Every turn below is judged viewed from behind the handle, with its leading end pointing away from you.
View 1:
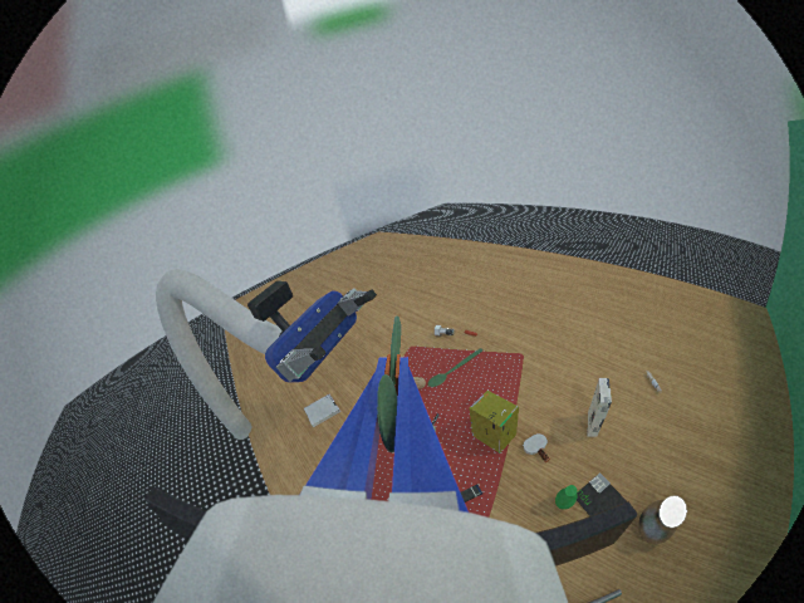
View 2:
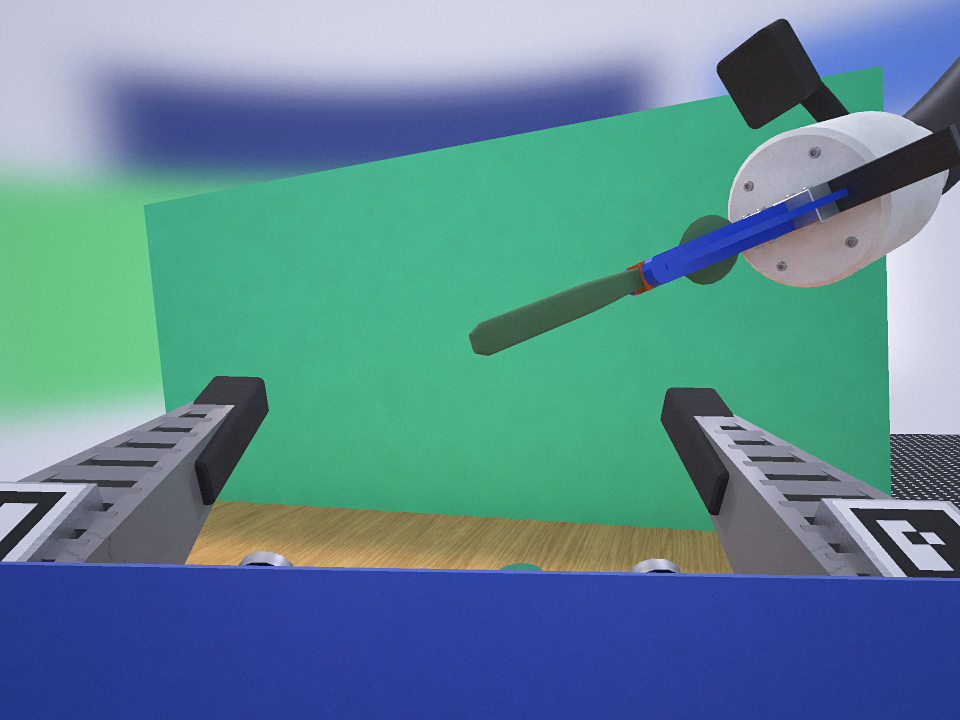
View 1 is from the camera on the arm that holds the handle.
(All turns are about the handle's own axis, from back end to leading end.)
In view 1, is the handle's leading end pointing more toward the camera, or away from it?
Away
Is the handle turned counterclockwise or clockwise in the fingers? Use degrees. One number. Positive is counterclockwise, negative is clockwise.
13
